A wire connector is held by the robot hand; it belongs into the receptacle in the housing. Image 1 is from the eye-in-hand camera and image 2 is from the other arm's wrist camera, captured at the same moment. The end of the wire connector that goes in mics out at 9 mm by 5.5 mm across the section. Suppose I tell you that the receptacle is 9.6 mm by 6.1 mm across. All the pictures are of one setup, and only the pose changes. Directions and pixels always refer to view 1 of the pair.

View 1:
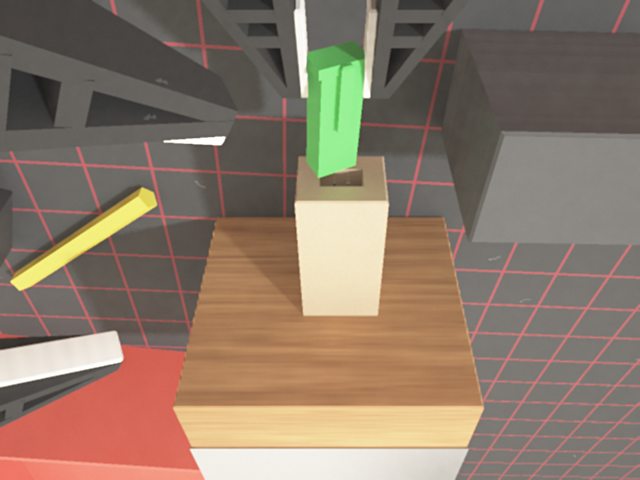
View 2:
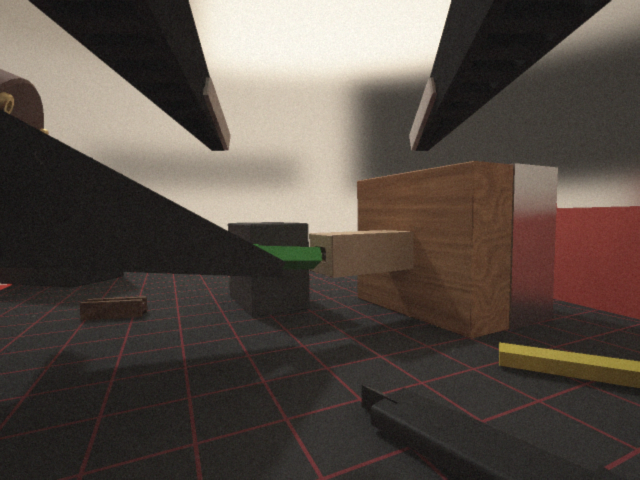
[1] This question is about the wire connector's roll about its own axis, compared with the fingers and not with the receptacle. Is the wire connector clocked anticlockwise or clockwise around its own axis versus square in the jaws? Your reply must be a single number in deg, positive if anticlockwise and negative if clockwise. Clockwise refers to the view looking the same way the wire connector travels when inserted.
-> +29.0

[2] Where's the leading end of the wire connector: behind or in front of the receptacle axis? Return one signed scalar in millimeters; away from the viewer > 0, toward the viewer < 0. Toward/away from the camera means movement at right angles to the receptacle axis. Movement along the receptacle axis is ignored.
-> +1

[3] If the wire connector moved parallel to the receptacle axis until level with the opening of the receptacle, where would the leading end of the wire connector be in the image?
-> (330, 173)

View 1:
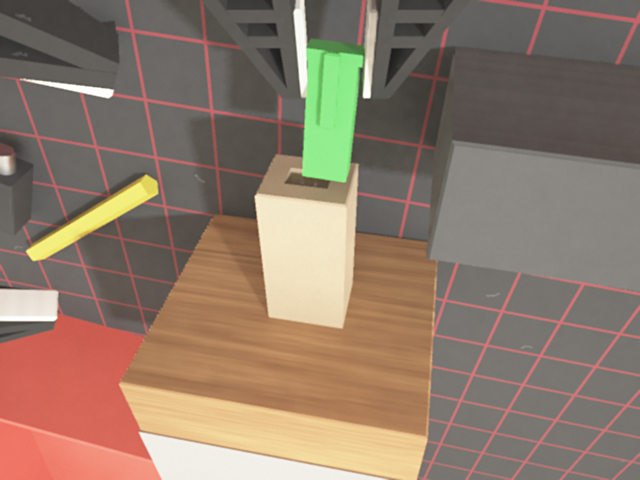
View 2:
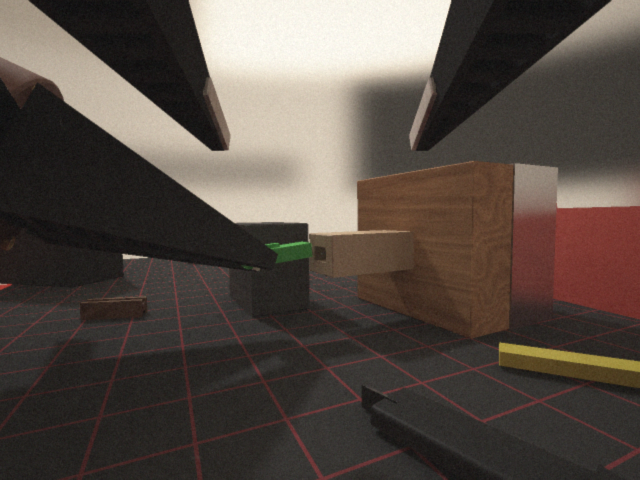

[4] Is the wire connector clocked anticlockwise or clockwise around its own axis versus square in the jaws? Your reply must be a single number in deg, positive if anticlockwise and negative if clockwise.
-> -9.4

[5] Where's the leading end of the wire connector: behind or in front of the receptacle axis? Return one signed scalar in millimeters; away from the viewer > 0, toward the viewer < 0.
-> -3

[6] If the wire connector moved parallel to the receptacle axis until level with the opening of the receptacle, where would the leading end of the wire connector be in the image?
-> (326, 185)

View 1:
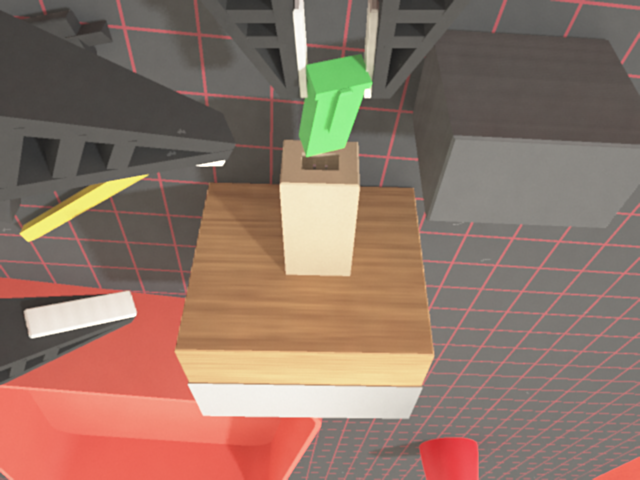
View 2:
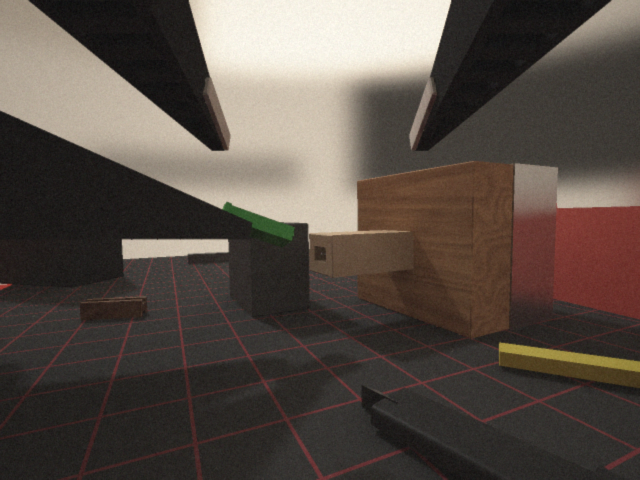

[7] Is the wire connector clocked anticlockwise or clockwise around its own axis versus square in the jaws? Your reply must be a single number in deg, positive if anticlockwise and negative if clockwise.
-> +18.7

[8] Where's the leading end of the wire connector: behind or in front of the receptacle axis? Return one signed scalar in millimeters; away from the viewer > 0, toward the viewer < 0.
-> -7

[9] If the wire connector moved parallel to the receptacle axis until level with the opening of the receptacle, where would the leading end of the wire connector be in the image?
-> (320, 181)

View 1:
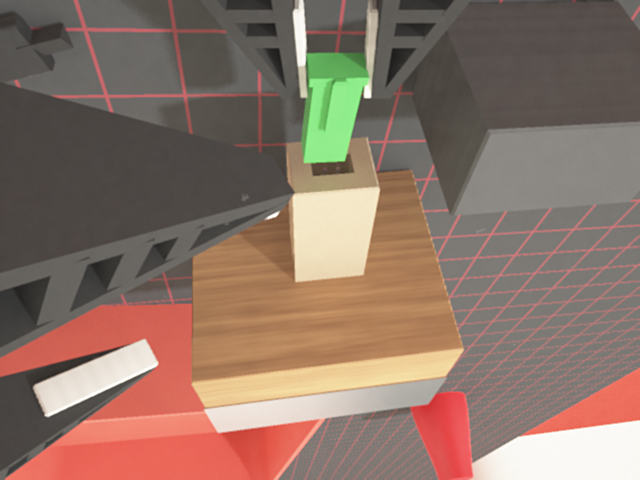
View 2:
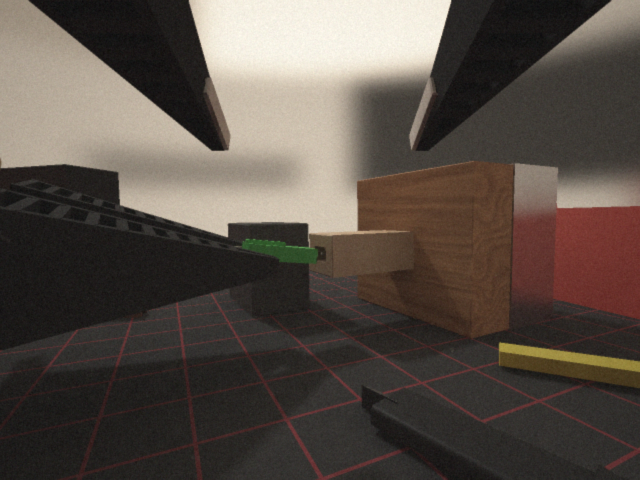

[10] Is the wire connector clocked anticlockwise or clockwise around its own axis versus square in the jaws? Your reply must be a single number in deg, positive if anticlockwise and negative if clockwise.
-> +8.1

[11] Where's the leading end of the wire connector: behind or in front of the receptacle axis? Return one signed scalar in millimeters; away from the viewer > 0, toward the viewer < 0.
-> 0

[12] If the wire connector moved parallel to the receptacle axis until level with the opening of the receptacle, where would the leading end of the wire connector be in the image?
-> (322, 165)
